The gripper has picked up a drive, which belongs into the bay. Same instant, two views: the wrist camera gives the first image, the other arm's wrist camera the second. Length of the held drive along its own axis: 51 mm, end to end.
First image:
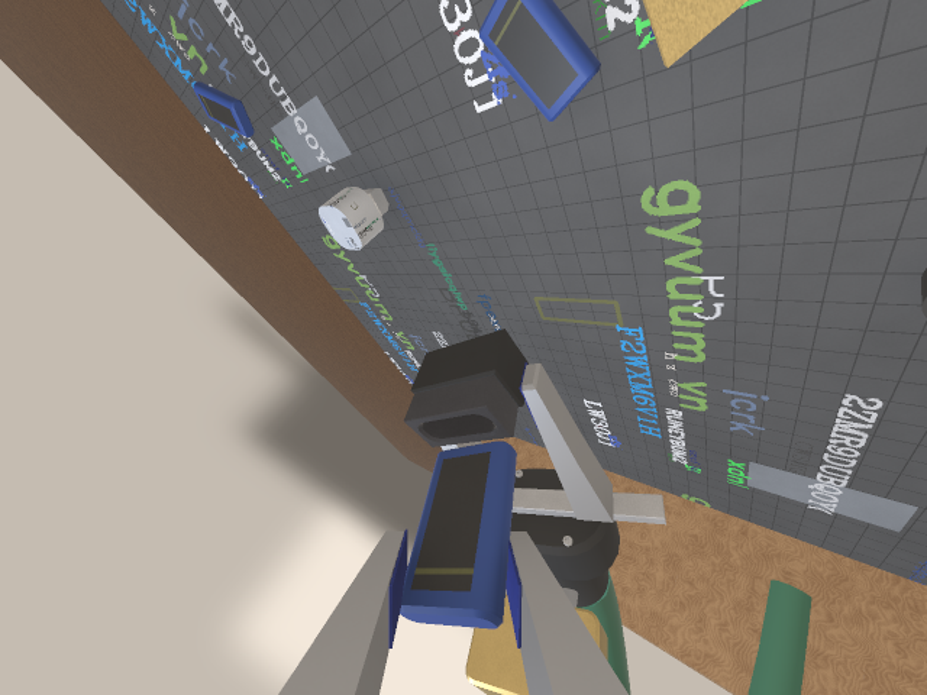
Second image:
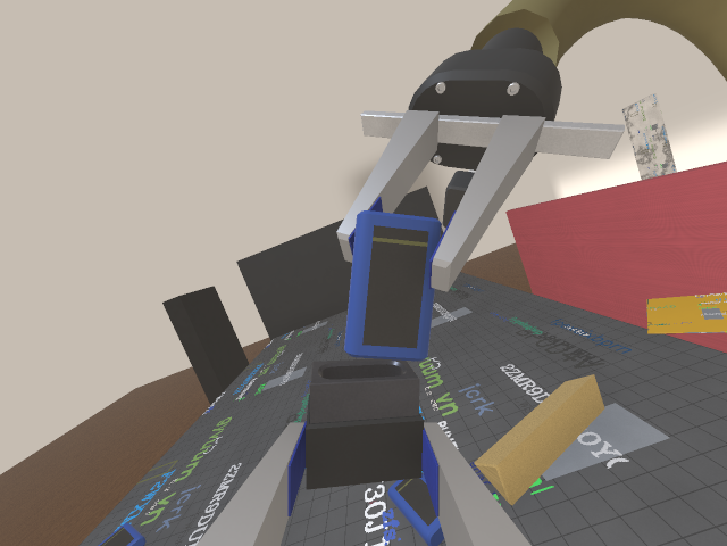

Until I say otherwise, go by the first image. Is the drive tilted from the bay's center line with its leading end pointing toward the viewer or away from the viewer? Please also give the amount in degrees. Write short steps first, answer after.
If it were straight, the drive would be seen about 63° from end-on
It's seen about 58° from end-on
Its rear end leans 63 - 58 = 5° toward the viewer, so its leading end points away from the viewer
Answer: 5 degrees away
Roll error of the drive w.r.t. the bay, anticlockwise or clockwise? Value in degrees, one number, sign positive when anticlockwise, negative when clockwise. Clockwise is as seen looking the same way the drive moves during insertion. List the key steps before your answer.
Across its leading end, its midline runs from (444, 457) to (511, 446)
Matched to the bay, that would run from (445, 458) to (510, 445)
So it's rolled about 2° clockwise
Answer: -2
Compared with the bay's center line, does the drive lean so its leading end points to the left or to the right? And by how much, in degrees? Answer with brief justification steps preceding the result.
Leading end at (476, 452)
50 mm back along its center line: (447, 615)
If it were straight, that would be at (438, 616)
The difference has a component of 7.2 px to the right
At about 3.74 px/mm, that's 7.2 / 3.74 = 1.9 mm
Its rear end leans asin(1.9 / 50) = 2° that way, so its leading end points to the left
Answer: 2 degrees left
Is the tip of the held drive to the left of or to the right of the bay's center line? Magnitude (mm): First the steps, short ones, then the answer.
Leading end at (476, 452), bay at (456, 429)
Gap along the axis ≈ 7.4 mm
Pushed straight in, it lands at (480, 435)
Its miss has a component of 24.7 px to the right
Scale that way ≈ 2.62 px/mm
Offset = 24.7 / 2.62 = 9.4 mm
Answer: 9.4 mm right
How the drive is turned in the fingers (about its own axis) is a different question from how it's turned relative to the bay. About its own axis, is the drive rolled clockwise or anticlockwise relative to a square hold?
anticlockwise
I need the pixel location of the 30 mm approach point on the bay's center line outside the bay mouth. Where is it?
(434, 507)
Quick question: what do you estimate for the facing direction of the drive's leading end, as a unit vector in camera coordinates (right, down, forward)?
[0.18, -0.65, 0.74]
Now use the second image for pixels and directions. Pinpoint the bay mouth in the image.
(362, 369)
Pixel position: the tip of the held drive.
(385, 355)
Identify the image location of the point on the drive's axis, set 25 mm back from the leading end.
(392, 288)
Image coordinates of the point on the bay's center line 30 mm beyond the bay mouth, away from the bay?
(363, 292)
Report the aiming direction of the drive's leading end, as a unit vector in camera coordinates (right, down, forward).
[-0.10, 0.99, 0.04]
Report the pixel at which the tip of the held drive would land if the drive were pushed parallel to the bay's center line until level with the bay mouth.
(385, 374)
